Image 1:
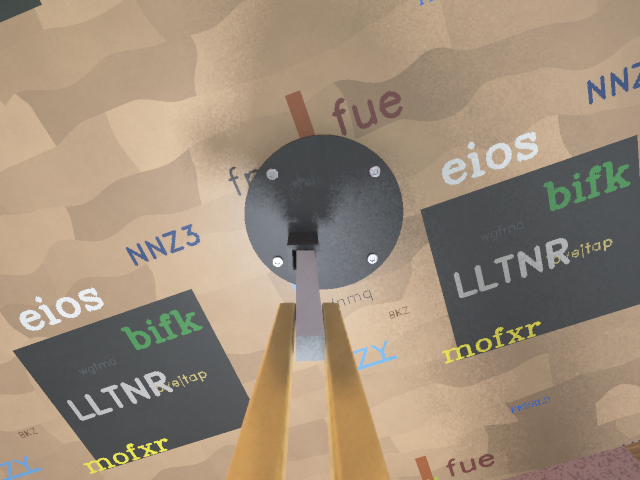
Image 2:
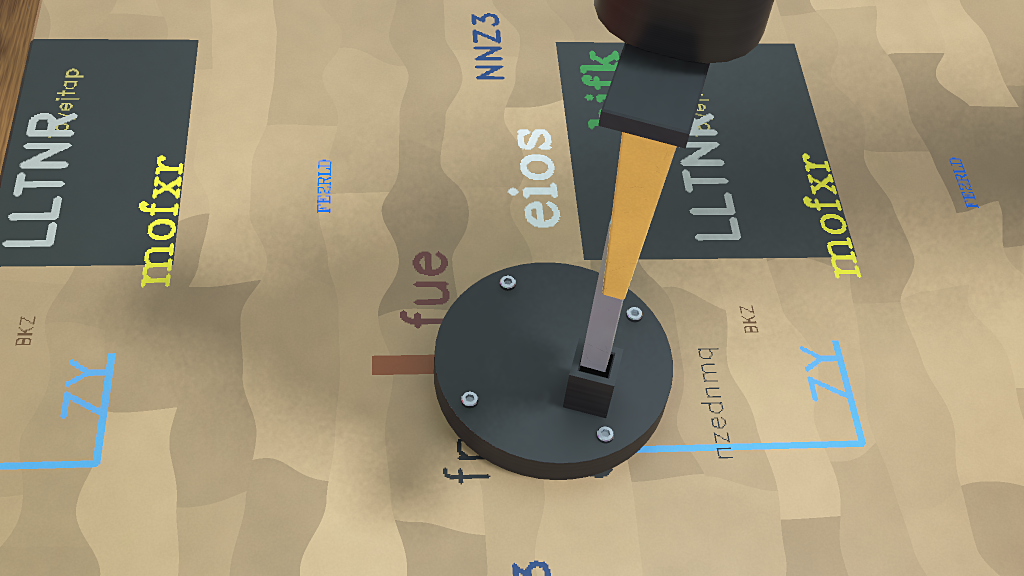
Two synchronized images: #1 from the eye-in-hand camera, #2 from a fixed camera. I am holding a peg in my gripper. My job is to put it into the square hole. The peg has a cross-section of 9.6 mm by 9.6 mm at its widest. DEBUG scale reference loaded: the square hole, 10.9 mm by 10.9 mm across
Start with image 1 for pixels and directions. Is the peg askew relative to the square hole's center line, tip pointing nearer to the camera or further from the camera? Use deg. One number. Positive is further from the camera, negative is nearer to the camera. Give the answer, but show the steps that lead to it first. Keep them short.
If it were straight, the peg would be seen about 22° from end-on
It's seen about 22° from end-on
Its back end leans 22 - 22 = 0°
Answer: 0
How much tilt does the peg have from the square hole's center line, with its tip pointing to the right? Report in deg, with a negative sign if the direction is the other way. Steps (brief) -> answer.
Tip at (305, 258)
50 mm back along its center line: (307, 303)
If it were straight, that would be at (305, 304)
The difference has a component of 2.6 px to the right
At about 2.44 px/mm, that's 2.6 / 2.44 = 1.1 mm
Its back end leans asin(1.1 / 50) = 1° that way, so its tip points to the left
Answer: -1
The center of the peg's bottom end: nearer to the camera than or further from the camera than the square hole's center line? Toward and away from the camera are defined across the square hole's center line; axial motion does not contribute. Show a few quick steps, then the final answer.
Image 1: tip at (305, 258), square hole at (303, 259)
Image 2: tip at (595, 358), square hole at (596, 361)
Let g be the gap along the axis, d the offset away from image 1's camera, and s the offset to the right in image 1
s ≈ 1.1 mm
In image 1 it looks -0.5 mm out along the axis: 0.37 g + 0.93 d - 0.01 s = -0.5
In image 2 it looks 1.1 mm out along the axis: 0.56 g - 0.05 d + 0.83 s = 1.1
Solving: g = 0.3 mm, d = -0.6 mm
Answer: nearer
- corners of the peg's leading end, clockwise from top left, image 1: (296, 250), (314, 250), (314, 266), (296, 266)
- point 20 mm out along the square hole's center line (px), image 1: (303, 274)
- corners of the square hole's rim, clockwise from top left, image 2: (585, 346), (613, 353), (607, 377), (579, 370)
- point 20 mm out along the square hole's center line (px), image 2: (603, 331)
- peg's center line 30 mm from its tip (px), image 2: (606, 310)
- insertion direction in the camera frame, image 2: [-0.07, 0.59, 0.80]
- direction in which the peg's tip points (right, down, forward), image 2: [-0.07, 0.61, 0.79]
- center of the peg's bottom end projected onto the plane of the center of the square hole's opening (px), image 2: (595, 359)
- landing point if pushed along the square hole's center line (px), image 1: (305, 258)
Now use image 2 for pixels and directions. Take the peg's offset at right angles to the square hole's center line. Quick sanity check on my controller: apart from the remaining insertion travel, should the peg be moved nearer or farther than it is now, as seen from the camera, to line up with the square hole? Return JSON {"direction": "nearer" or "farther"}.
{"direction": "nearer"}
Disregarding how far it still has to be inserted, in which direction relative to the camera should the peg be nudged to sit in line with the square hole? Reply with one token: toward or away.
toward
